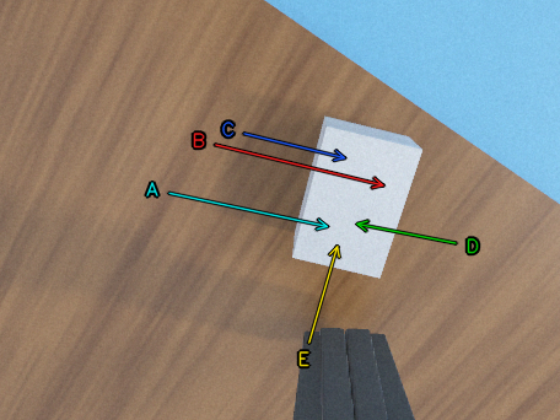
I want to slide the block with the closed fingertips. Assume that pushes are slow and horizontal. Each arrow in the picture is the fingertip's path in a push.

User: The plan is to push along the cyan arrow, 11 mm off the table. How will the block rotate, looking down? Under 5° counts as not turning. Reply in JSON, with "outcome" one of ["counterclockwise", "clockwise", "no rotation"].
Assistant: {"outcome": "counterclockwise"}
